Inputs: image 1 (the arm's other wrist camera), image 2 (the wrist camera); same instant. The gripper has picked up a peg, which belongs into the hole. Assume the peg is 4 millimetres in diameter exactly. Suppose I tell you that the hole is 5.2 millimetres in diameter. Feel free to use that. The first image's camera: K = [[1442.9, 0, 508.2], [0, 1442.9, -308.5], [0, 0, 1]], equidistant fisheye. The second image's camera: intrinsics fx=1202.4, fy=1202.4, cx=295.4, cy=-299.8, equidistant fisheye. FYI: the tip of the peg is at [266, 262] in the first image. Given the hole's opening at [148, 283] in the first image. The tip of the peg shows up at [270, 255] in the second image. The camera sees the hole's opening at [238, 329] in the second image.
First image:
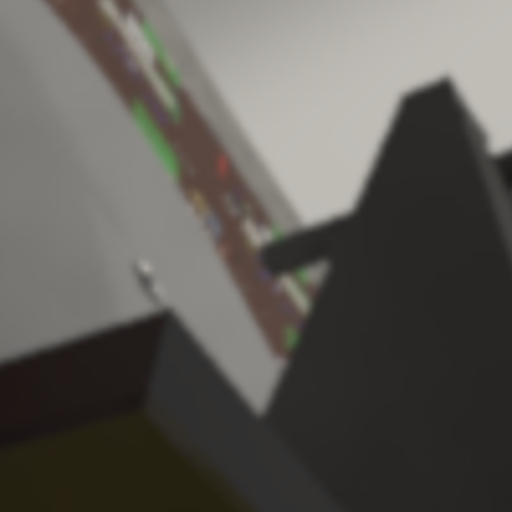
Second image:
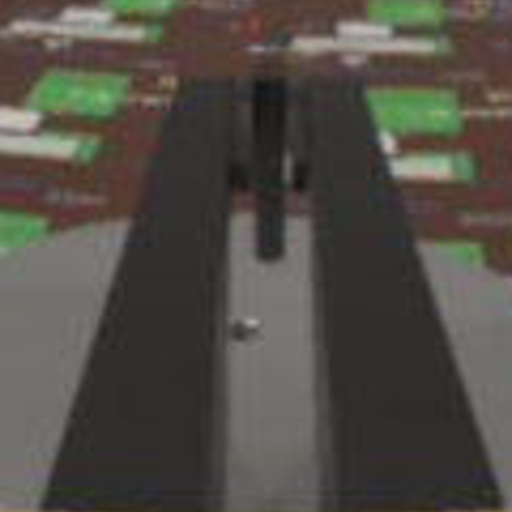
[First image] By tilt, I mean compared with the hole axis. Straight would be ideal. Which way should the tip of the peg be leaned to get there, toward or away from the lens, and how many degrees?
Toward the lens, 13°

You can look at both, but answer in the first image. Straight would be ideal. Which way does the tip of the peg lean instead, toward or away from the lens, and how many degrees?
Away from the lens, 13°

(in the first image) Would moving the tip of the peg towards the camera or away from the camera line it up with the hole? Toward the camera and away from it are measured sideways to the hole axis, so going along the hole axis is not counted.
towards

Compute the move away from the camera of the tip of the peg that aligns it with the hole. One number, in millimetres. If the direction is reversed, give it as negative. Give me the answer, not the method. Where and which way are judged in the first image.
-1.9

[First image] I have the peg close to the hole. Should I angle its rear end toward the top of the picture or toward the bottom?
Top

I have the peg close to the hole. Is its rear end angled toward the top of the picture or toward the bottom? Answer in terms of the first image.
Bottom

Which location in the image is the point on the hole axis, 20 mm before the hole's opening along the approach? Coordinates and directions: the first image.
[321, 195]

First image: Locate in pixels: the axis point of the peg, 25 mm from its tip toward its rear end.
[491, 177]

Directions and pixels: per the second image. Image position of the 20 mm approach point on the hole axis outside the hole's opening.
[239, 195]

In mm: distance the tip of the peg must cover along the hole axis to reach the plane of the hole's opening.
11.5 mm

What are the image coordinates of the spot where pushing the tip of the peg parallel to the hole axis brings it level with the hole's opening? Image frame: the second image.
[268, 330]

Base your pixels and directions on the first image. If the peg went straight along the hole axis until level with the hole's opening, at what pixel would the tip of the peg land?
[168, 311]

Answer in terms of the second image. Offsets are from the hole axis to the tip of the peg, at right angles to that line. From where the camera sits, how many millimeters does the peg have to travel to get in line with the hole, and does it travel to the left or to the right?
3.9 mm, to the left

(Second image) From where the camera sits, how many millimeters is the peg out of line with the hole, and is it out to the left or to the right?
3.9 mm, to the right
